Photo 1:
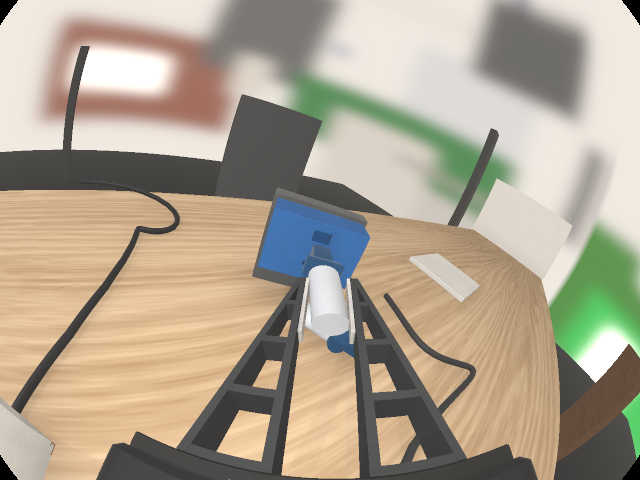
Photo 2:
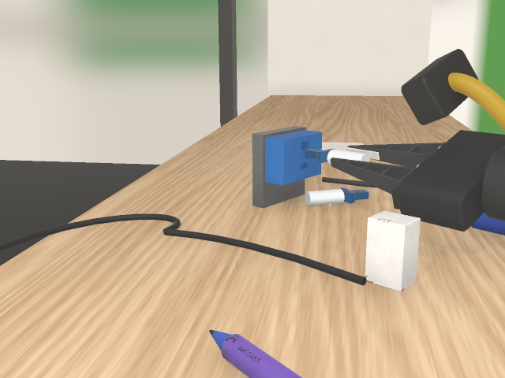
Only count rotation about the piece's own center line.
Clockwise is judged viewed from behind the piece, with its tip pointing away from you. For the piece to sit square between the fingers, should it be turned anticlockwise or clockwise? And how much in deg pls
Anticlockwise, 20 degrees

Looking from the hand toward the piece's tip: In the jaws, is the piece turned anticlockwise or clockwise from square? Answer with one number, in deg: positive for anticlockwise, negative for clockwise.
-20

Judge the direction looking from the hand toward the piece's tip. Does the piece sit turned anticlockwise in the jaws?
No
